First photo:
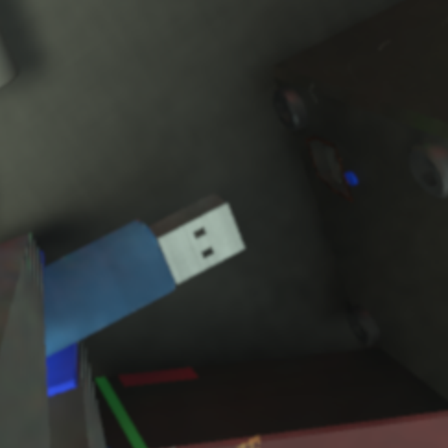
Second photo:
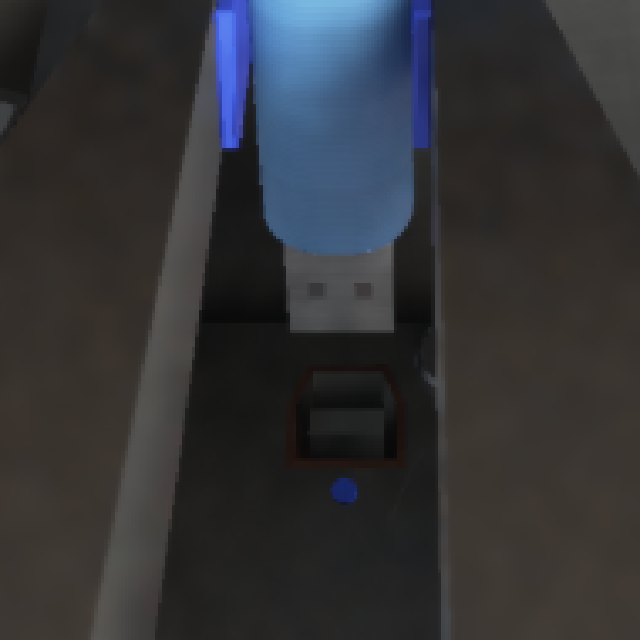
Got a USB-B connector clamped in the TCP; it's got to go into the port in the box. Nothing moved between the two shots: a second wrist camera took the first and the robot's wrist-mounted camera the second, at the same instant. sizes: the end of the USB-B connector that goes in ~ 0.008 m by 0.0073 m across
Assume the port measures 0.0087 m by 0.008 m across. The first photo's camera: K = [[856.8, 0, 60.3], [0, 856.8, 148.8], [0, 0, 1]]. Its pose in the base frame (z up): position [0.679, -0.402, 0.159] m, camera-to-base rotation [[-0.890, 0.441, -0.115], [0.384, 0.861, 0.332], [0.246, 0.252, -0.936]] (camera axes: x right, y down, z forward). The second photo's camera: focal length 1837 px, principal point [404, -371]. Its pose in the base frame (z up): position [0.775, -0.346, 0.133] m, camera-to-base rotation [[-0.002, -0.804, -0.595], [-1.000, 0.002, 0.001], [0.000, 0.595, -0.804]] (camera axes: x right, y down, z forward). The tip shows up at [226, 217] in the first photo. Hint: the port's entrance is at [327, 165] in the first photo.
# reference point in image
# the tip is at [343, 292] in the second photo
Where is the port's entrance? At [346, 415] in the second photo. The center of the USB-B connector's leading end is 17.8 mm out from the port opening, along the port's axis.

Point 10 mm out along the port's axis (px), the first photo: [271, 194]
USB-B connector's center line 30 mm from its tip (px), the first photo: [50, 309]
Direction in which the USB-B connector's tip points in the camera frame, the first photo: [0.89, -0.44, 0.11]
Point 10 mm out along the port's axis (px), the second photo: [344, 348]
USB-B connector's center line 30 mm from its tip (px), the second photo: [332, 37]
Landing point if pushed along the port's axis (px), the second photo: [347, 415]
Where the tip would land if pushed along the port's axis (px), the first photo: [327, 164]
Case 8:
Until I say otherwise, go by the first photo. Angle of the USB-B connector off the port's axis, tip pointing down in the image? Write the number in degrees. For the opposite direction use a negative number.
0
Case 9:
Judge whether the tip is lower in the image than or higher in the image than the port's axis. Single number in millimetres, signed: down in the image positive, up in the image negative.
0
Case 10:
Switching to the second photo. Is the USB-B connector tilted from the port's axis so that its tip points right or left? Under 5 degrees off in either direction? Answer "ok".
ok
